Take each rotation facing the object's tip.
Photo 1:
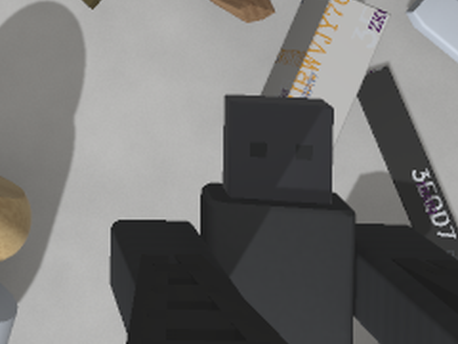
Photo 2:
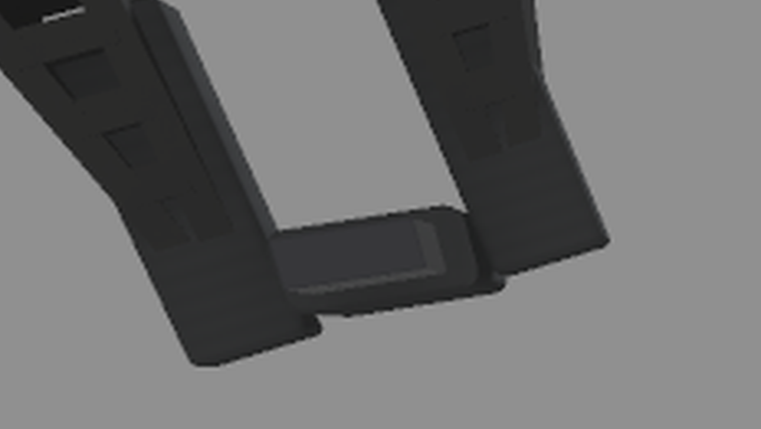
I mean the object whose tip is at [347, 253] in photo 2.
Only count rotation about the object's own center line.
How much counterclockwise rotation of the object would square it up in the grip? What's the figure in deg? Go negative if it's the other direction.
8.0
